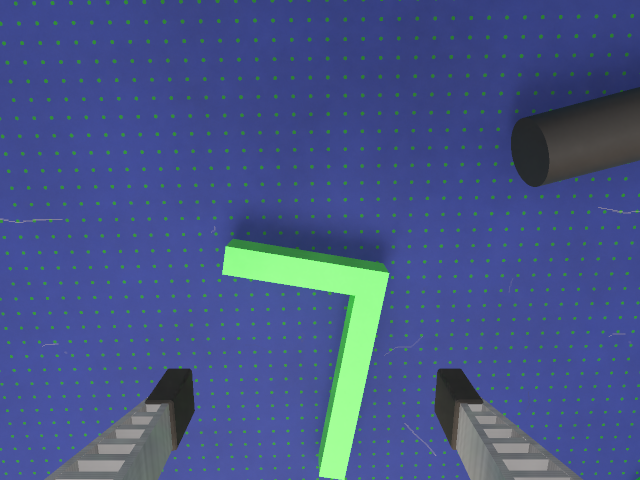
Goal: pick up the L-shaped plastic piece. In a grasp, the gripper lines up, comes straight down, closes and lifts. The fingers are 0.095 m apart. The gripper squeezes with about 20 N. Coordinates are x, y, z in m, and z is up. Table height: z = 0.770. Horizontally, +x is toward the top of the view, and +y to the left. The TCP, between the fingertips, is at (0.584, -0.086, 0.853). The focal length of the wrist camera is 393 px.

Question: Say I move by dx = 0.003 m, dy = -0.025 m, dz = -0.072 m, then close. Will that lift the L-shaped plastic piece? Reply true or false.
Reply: true

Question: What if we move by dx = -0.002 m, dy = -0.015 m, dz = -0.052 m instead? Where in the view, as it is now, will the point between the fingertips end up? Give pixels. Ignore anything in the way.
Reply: (343, 335)

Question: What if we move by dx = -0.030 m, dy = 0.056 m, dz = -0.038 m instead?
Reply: (203, 401)

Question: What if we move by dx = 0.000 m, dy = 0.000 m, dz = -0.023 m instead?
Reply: (315, 360)

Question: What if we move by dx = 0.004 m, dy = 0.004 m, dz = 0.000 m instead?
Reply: (305, 382)

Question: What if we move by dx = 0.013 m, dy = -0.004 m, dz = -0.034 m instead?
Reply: (323, 323)

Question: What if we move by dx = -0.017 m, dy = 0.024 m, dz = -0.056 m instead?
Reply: (271, 357)
